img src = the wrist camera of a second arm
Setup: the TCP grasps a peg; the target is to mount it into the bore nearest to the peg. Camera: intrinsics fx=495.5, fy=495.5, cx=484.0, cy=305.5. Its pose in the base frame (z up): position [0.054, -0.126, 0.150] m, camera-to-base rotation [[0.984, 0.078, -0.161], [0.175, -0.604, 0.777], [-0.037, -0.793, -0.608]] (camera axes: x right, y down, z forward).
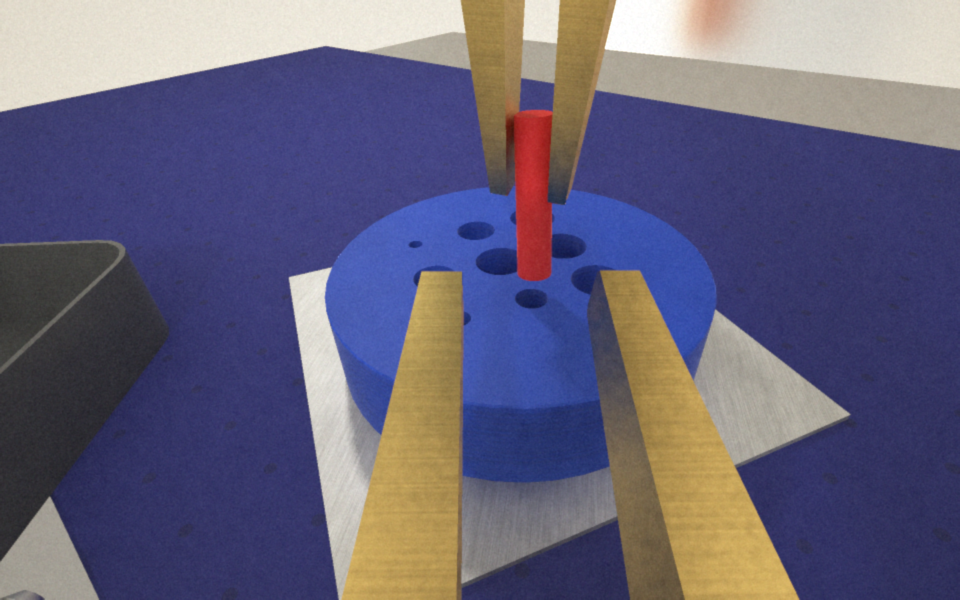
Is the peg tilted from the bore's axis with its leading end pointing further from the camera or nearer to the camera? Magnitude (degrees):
nearer, 6 degrees

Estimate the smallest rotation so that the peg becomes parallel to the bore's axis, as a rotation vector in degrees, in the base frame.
[6, 2, 0]

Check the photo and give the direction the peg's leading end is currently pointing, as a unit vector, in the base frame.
[0.04, -0.10, -0.99]

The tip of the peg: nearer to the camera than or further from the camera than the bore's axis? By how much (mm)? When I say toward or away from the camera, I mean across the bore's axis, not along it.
further, 2.7 mm

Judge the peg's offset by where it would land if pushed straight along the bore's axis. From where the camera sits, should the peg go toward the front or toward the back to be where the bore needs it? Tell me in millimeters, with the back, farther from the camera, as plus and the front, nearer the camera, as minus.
-2.7 mm

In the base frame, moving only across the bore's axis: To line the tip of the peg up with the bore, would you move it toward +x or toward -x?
-x

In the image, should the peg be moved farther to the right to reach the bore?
No

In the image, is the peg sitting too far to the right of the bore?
Yes

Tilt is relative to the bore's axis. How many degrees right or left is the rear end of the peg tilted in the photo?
2° left.

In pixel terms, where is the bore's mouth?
[531, 298]

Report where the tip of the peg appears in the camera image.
[534, 273]

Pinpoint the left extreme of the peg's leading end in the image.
[517, 273]

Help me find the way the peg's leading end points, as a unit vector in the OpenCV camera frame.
[0.06, 0.85, 0.52]

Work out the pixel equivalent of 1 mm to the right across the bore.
2.4

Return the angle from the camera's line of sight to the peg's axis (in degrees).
62 degrees

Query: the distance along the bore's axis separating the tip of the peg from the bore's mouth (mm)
11.0 mm

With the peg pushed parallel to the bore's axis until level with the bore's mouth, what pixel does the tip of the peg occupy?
[533, 294]

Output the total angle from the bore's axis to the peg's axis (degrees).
6 degrees
